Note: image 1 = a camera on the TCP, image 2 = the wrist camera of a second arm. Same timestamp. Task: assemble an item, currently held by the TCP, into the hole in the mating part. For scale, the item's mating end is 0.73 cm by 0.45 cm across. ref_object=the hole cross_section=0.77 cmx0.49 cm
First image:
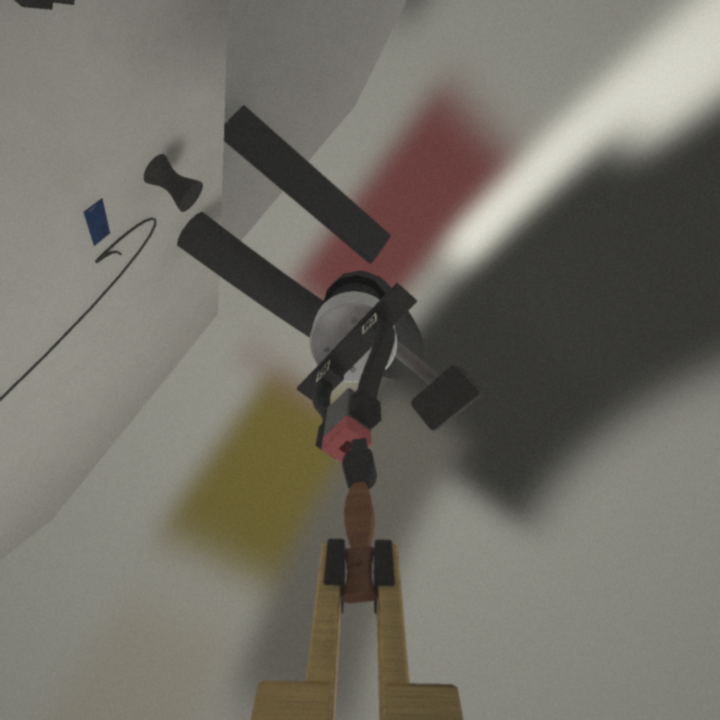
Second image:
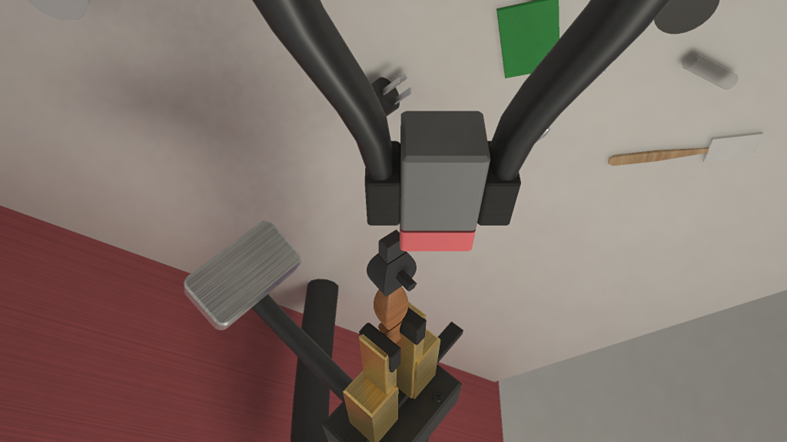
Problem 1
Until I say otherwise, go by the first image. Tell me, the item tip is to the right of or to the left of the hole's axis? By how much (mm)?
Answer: 6.5 mm right
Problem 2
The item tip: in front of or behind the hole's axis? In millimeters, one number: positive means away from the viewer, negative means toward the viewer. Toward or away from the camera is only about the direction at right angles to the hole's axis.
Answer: -10.7
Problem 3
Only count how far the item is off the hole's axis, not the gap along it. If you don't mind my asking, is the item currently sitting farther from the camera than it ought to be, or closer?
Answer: closer
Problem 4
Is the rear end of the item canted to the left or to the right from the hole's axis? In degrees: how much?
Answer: 0°
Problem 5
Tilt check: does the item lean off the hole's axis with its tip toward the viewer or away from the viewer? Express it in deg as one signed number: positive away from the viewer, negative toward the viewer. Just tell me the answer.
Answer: 1
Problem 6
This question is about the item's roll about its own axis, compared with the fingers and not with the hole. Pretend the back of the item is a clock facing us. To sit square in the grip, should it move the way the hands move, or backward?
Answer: It should move the way the hands move, 11°.
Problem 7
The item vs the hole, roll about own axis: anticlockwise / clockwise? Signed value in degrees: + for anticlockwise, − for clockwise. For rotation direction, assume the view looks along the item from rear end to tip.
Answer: -38
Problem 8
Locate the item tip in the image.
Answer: (359, 441)
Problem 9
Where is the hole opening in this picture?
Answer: (346, 446)
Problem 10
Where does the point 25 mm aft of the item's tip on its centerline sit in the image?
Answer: (359, 481)
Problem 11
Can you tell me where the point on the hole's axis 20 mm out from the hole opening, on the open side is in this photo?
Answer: (344, 476)
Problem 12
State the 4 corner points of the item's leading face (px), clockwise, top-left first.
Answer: (352, 439), (365, 437), (367, 444), (353, 445)
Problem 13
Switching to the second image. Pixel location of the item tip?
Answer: (392, 238)
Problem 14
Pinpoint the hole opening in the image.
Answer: (434, 227)
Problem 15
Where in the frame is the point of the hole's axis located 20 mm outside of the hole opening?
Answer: (430, 264)
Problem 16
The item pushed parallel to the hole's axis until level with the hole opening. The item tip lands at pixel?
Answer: (392, 222)
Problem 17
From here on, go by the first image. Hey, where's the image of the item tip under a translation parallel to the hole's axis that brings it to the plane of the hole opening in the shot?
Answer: (360, 430)
